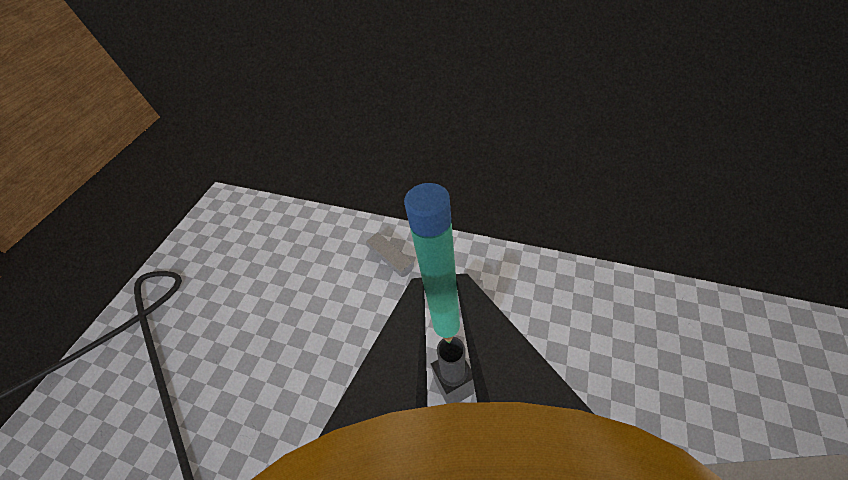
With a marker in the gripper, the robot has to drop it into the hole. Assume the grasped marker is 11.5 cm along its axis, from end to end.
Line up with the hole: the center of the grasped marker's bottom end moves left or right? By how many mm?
right, 0.6 mm
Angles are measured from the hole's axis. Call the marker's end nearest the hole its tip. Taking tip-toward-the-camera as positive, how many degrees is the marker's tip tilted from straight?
2 degrees
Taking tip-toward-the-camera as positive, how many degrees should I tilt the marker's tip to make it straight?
-2 degrees
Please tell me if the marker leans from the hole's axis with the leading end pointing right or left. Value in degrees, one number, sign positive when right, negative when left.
1
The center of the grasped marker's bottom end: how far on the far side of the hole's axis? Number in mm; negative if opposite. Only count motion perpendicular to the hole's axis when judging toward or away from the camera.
-1.3
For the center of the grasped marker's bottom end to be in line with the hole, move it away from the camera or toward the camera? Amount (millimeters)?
away, 1.3 mm
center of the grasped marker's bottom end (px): (449, 342)
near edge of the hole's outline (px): (452, 362)
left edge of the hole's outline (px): (438, 350)
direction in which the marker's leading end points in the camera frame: [0.12, 0.60, 0.79]
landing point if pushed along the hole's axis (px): (450, 352)
